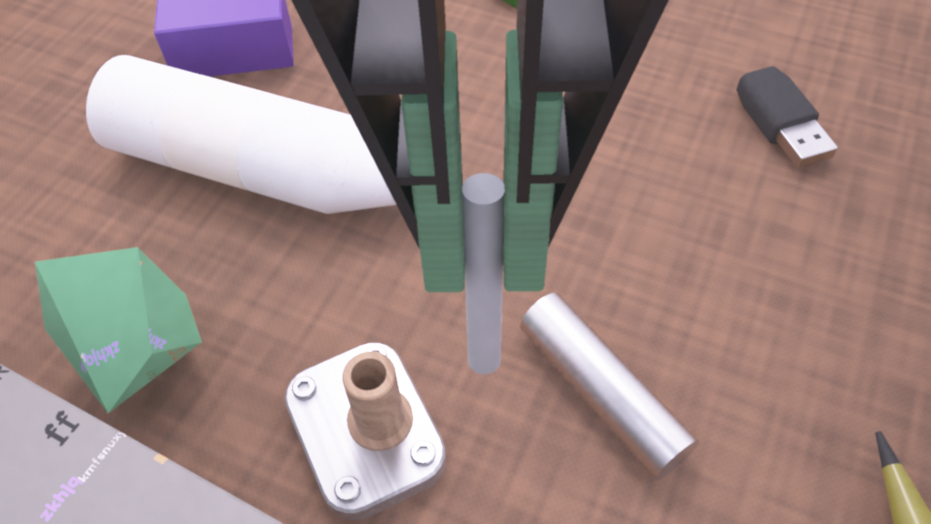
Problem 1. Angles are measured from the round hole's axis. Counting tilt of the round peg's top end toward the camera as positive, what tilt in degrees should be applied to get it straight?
4°
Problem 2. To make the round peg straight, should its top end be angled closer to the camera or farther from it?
It should be angled closer to the camera.
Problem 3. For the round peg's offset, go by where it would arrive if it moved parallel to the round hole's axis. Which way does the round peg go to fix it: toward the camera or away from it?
Away from the camera, 4.9 mm.
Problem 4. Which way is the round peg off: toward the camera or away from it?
Toward the camera, 4.9 mm.
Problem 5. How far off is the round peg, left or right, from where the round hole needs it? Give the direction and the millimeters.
24.0 mm right
